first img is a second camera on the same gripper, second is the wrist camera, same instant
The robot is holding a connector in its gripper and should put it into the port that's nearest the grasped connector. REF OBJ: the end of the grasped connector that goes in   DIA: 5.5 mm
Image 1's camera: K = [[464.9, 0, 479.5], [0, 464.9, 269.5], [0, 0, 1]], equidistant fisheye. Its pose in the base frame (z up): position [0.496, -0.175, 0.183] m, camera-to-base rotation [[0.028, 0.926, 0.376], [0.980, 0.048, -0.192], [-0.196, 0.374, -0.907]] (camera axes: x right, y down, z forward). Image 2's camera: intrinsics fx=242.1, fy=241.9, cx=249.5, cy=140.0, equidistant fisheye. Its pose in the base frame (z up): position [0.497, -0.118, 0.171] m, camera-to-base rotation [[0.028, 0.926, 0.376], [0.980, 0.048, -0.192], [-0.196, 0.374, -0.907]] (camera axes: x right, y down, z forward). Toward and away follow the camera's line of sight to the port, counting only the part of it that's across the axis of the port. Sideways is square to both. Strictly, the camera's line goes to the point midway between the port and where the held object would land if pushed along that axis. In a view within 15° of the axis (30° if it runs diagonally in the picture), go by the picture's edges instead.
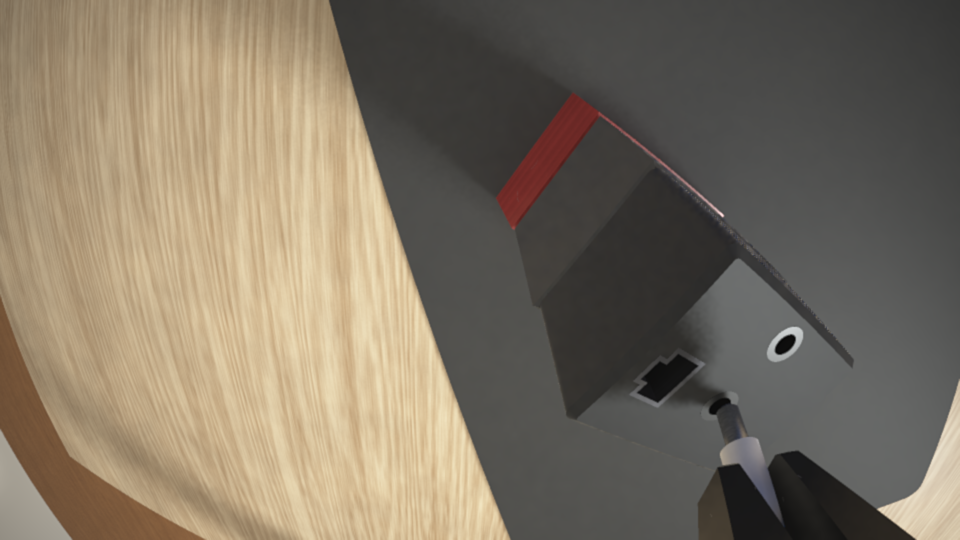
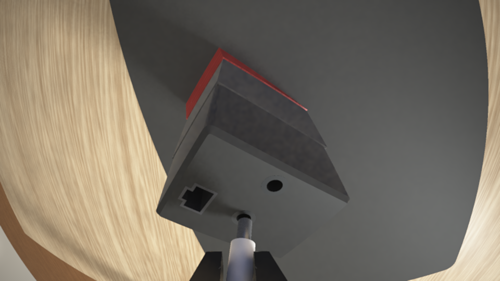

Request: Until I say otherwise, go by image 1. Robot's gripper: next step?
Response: Swing the connector's tail end 8° to the right, pivoting on its tip. Move the connector 1 mm to the left. Then guide it straight in.
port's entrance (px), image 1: (719, 406)
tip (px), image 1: (726, 408)
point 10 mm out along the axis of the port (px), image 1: (736, 438)
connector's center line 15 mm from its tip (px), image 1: (744, 464)
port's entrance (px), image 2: (243, 218)
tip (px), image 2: (245, 220)
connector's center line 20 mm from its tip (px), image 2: (240, 265)
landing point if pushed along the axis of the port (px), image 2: (245, 216)
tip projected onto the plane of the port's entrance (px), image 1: (723, 402)
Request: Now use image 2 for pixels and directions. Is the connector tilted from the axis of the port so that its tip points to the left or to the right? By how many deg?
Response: right, 6°
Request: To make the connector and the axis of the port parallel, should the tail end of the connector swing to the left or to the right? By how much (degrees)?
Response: right, 6°
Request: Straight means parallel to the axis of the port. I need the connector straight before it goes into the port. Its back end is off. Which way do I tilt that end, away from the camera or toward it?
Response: Toward the camera.
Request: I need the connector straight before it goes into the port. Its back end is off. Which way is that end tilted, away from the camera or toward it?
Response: Away from the camera.
